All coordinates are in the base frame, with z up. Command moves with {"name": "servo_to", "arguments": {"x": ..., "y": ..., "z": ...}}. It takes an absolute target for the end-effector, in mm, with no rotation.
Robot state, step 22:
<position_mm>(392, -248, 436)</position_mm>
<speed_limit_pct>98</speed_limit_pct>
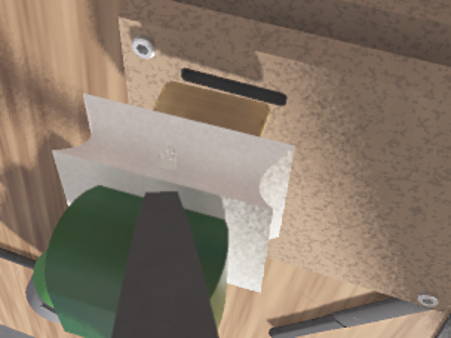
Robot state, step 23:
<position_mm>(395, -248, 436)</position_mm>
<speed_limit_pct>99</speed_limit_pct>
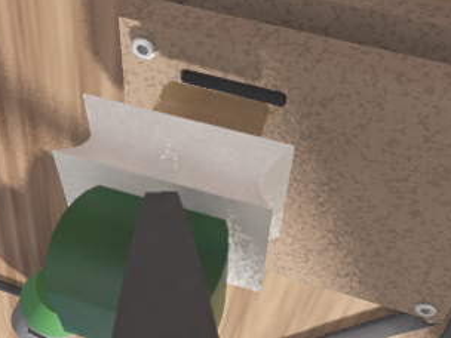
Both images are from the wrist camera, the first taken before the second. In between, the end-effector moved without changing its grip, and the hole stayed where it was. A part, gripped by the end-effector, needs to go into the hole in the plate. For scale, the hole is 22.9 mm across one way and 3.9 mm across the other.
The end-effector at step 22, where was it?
(392, -248, 436)
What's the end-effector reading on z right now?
436
